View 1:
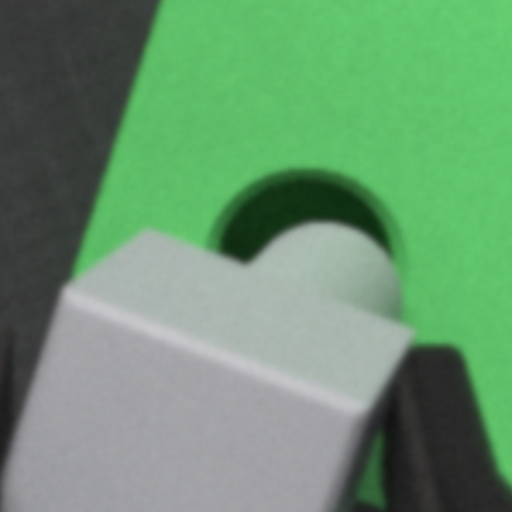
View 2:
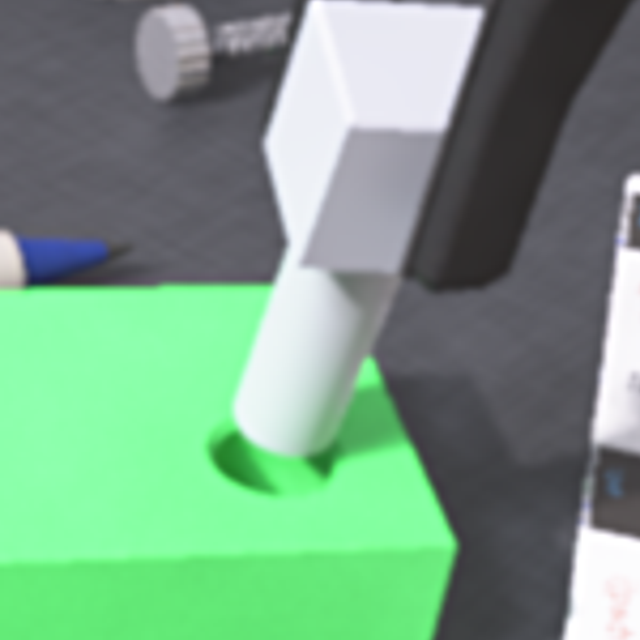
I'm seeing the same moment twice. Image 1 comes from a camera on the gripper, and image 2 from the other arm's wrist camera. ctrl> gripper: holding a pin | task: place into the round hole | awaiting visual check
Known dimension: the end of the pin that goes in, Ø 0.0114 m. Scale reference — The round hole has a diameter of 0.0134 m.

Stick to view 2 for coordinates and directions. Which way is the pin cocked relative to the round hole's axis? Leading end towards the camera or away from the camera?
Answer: away
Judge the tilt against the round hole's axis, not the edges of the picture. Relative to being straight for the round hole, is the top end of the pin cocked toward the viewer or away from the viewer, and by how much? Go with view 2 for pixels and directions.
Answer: Toward the viewer, 11°
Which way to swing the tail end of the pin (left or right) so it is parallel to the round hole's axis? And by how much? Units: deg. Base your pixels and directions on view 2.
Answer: 7° left
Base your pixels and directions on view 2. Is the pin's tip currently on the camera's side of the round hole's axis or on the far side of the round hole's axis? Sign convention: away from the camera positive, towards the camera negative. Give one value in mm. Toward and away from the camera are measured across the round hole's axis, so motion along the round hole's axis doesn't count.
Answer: +1.9
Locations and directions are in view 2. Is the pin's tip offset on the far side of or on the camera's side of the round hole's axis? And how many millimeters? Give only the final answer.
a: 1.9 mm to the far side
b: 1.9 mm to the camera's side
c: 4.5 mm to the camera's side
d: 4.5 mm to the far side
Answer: a
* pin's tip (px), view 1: (325, 300)
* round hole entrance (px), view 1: (305, 269)
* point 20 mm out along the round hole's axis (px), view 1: (319, 337)
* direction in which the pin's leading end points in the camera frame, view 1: [0.23, -0.12, 0.97]
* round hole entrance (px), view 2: (275, 453)
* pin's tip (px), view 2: (286, 415)
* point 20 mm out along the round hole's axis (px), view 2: (304, 297)
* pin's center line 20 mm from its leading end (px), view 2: (336, 284)
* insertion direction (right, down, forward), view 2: [-0.07, 0.74, 0.67]
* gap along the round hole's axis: 3.8 mm
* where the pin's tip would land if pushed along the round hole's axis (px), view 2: (280, 444)
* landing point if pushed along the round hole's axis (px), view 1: (322, 288)
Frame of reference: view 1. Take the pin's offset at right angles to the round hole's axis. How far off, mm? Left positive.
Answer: -1.3 mm
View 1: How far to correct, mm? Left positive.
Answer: 1.3 mm
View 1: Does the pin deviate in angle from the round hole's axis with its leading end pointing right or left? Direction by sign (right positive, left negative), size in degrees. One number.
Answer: +13
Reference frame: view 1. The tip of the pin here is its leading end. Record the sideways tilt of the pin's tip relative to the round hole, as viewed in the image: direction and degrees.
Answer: Right, 13°
